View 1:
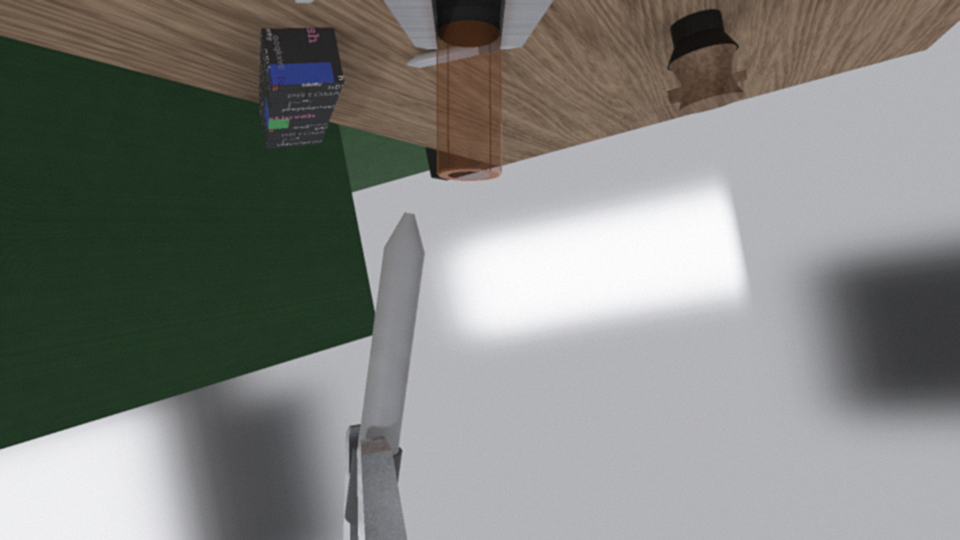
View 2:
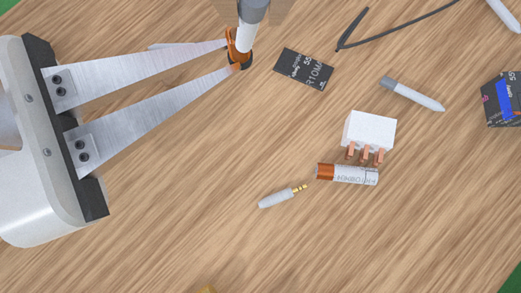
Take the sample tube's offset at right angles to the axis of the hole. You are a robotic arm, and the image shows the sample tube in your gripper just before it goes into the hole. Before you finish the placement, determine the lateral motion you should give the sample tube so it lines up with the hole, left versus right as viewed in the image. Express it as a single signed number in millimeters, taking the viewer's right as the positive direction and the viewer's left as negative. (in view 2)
-1.9 mm

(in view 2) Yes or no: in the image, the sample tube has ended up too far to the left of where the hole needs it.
No

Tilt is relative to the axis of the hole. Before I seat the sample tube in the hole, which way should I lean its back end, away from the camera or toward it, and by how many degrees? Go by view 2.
Away from the camera, by 7 degrees.

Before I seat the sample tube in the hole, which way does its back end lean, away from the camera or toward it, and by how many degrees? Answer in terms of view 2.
Toward the camera, by 7 degrees.

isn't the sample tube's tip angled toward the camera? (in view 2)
no

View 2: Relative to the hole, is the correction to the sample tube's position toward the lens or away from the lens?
Away from the lens

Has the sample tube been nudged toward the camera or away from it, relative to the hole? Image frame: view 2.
Toward it

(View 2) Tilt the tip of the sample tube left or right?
Right
